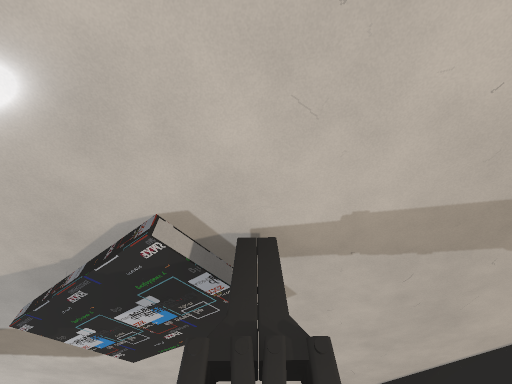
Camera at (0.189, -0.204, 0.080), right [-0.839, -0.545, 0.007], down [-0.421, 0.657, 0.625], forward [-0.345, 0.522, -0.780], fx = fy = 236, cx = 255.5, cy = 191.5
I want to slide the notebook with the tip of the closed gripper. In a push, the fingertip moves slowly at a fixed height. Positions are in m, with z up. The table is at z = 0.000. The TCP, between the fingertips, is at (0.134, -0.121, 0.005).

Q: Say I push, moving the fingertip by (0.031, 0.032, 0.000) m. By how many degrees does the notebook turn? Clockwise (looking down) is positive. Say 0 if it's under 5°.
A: -10

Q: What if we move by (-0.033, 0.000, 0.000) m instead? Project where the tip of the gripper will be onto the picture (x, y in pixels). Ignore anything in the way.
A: (305, 272)

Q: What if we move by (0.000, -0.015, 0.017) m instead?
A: (277, 266)

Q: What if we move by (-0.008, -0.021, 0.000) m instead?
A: (295, 235)
